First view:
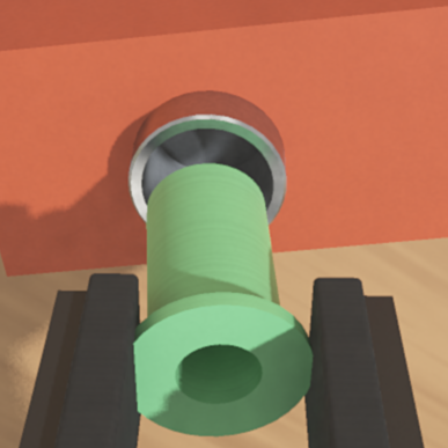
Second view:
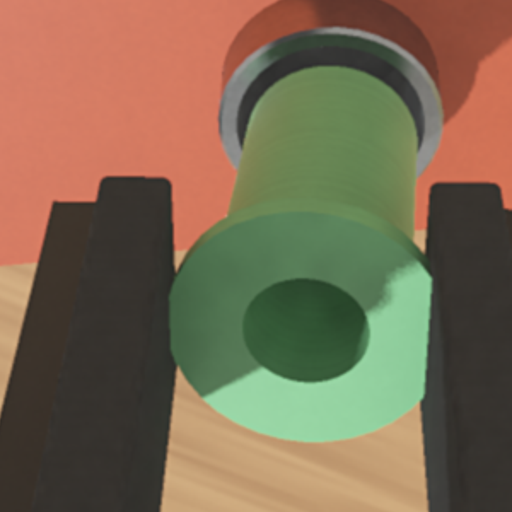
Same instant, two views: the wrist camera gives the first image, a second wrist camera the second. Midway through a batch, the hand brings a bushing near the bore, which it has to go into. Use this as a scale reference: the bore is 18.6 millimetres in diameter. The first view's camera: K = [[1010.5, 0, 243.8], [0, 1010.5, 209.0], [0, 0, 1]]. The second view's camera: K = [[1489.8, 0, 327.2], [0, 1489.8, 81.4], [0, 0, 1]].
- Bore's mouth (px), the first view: [207, 186]
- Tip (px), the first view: [206, 211]
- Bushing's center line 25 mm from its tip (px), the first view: [216, 344]
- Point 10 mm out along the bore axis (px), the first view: [205, 226]
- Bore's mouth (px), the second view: [330, 126]
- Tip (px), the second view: [332, 142]
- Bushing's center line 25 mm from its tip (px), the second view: [311, 295]
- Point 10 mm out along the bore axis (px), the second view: [331, 188]
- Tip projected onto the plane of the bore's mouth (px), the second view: [331, 116]
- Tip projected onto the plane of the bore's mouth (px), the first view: [207, 194]

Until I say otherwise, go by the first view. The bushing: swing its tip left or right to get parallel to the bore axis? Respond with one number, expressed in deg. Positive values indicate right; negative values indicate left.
+5

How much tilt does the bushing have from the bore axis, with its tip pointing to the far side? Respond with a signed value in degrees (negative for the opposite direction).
-5

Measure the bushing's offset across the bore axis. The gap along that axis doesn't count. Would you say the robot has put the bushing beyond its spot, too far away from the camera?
Yes

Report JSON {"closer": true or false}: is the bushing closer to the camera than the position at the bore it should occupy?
{"closer": false}

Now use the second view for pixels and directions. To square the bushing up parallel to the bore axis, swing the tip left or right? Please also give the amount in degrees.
Left, 4°

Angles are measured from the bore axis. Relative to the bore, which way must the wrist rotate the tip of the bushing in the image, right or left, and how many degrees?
Left, 4 degrees

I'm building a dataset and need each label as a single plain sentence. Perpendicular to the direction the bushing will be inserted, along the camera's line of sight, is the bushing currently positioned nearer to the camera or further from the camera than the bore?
It is positioned nearer to the camera.
